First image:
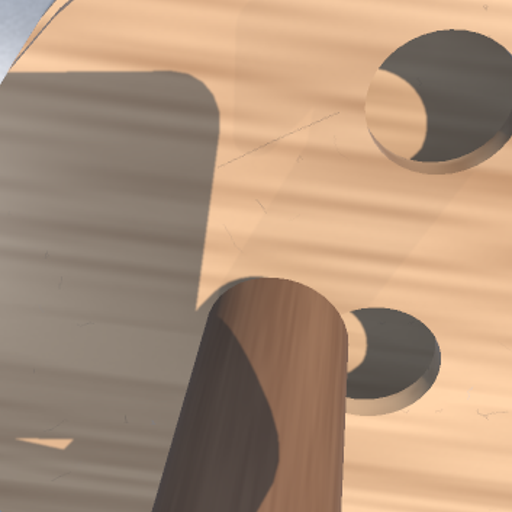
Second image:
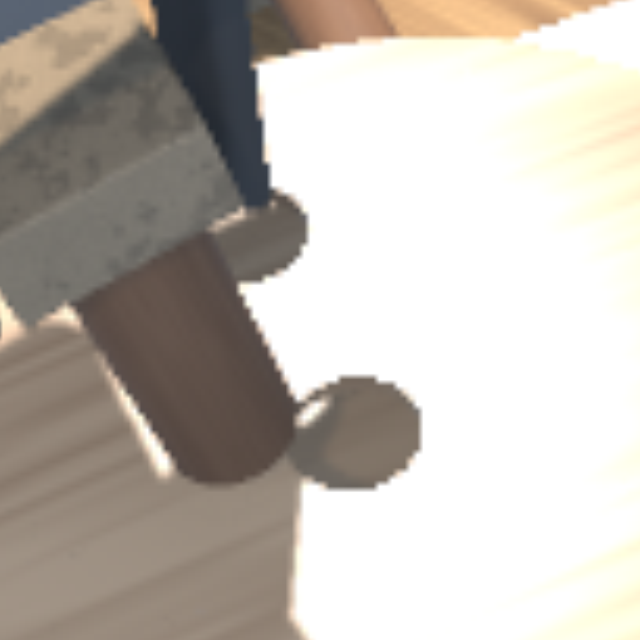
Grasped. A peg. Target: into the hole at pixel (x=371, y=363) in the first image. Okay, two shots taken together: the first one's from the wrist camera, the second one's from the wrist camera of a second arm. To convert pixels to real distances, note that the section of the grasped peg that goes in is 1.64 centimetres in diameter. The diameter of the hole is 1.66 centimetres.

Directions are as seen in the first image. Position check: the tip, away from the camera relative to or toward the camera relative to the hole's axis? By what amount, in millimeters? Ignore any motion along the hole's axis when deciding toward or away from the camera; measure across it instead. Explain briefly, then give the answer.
The first image: tip at (277, 331), hole at (371, 363)
The second image: tip at (234, 429), hole at (353, 432)
Let g be the gap along the axis, d the offset away from the first image's camera, and s the offset to the right in the first image
s ≈ -10.4 mm
In the first image it looks -5.5 mm out along the axis: 0.65 g + 0.75 d + 0.05 s = -5.5
In the second image it looks 2.8 mm out along the axis: 0.57 g - 0.67 d + 0.47 s = 2.8
Solving: g = 2.8 mm, d = -9.1 mm
Answer: Toward, 9.1 mm
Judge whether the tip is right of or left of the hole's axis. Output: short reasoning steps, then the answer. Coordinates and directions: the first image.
Tip at (277, 331), hole at (371, 363)
Gap along the axis ≈ 2.9 mm
Pushed straight in, it lands at (275, 315)
Its miss has a component of 86.9 px left
Scale that way ≈ 8.37 px/mm
Offset = 86.9 / 8.37 = 10.4 mm
Answer: Left
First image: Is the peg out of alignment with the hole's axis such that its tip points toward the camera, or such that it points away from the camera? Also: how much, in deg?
Away, 3 degrees
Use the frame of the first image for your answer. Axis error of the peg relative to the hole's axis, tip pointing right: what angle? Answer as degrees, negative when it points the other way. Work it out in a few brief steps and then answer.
Tip at (277, 331)
20 mm back along its center line: (256, 459)
If it were straight, that would be at (289, 464)
The difference has a component of 32.1 px left
At about 10.48 px/mm, that's 32.1 / 10.48 = 3.1 mm
Its tail end leans asin(3.1 / 20) = 9° that way, so its tip points right
Answer: 9
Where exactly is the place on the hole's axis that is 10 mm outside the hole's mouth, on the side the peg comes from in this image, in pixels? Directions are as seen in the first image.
(385, 423)
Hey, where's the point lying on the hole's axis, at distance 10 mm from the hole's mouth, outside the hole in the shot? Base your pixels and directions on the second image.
(345, 383)
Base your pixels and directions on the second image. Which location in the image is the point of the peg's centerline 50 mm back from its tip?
(87, 178)
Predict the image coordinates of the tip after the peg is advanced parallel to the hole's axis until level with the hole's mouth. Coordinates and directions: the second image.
(237, 443)
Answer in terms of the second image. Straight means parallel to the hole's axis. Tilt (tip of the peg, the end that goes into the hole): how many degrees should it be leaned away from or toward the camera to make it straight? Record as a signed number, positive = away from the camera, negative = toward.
-2°
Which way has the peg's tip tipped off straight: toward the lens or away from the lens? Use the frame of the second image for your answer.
Away from the lens, by 2°.
